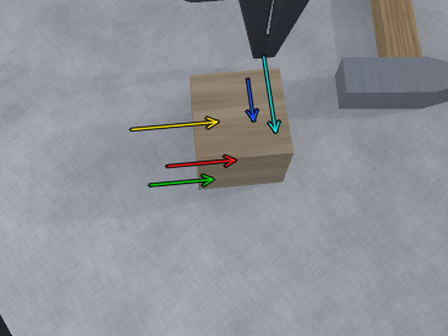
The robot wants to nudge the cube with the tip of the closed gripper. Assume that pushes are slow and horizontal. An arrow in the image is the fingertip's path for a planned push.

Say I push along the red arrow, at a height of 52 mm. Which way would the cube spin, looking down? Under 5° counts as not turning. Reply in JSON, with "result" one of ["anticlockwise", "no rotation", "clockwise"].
{"result": "anticlockwise"}
